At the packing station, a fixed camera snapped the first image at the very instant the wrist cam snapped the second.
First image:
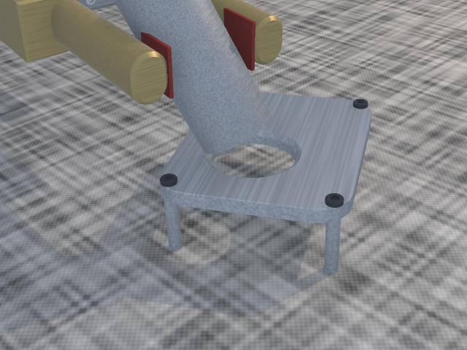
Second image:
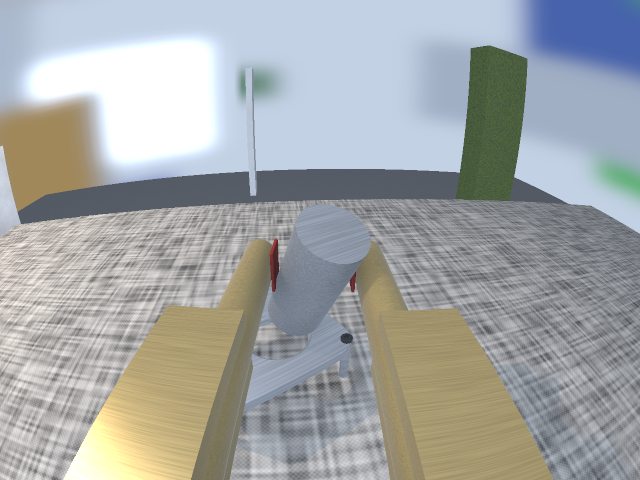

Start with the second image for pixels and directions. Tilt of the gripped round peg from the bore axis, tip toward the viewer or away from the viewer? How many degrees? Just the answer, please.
24° away

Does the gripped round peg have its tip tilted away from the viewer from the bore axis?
Yes

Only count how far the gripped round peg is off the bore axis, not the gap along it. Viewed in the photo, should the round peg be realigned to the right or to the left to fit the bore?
Left

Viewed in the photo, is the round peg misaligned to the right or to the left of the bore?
Right

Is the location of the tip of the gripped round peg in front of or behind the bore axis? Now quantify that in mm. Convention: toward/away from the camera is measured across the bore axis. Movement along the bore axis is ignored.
2.3 mm behind

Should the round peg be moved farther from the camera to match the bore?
No
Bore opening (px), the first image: (253, 152)
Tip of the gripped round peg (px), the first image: (237, 131)
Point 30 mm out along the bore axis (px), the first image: (251, 79)
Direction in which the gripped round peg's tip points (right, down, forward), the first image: [0.47, 0.81, 0.36]
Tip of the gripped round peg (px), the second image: (295, 310)
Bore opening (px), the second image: (277, 334)
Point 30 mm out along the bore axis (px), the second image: (273, 287)
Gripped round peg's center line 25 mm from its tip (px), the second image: (308, 284)
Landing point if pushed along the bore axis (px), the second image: (296, 330)
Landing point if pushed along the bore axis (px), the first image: (238, 164)

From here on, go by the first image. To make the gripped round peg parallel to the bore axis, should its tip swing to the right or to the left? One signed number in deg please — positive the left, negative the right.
26

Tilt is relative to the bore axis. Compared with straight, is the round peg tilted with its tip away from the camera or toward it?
It's tilted with its tip toward the camera.

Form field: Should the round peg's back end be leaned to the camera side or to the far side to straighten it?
The back end should be leaned 8° to the camera side.
